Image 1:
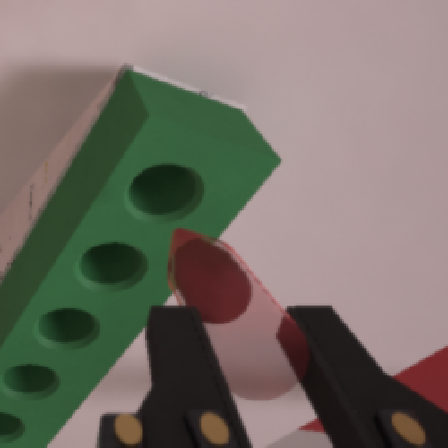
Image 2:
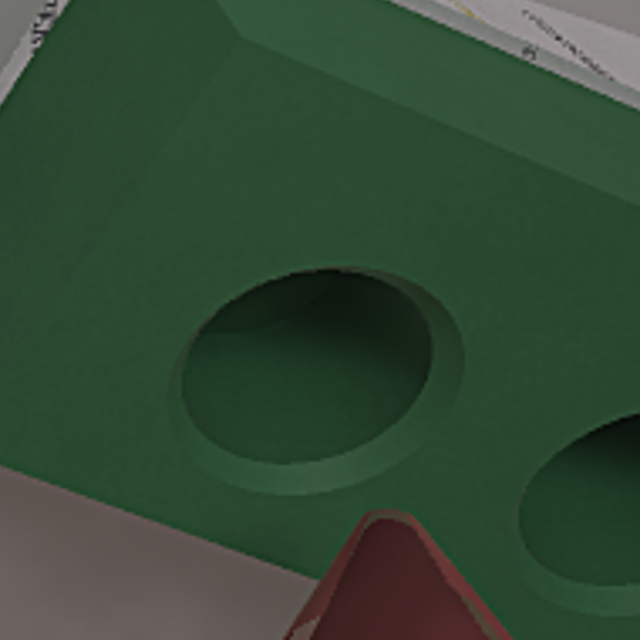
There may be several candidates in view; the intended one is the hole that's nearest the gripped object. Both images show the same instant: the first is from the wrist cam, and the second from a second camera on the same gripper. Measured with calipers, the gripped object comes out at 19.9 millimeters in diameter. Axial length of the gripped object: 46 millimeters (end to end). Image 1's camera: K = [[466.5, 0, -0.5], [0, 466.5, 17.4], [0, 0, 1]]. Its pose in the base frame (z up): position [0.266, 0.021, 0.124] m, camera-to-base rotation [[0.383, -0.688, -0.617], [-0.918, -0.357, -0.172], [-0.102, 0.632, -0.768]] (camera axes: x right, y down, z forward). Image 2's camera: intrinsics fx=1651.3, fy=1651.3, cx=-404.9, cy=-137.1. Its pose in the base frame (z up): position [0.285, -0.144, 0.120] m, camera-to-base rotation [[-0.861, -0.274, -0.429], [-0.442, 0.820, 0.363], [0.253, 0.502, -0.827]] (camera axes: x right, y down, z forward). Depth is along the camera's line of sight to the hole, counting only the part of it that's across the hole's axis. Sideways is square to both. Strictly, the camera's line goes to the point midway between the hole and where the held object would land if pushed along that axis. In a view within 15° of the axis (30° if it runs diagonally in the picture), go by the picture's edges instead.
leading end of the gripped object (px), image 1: (179, 235)
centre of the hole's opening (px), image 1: (164, 194)
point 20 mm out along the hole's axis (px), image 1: (185, 245)
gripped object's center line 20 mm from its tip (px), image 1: (207, 277)
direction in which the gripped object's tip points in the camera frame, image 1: [0.02, -0.09, 1.00]
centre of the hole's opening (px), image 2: (314, 384)
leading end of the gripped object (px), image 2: (390, 531)
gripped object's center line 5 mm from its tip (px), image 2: (395, 577)
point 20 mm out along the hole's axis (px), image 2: (412, 557)
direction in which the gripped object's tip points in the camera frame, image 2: [0.33, -0.39, 0.86]
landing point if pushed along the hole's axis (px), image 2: (310, 389)
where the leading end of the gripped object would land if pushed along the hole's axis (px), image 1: (162, 194)
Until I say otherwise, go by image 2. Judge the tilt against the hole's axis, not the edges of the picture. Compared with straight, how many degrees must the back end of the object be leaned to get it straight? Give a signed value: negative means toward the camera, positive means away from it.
+10.6°
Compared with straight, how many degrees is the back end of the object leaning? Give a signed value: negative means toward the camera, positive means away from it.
-10.6°
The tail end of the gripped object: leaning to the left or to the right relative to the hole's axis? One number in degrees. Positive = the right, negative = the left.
-16.5
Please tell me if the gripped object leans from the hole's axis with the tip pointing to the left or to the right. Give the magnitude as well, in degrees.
16.5 degrees right
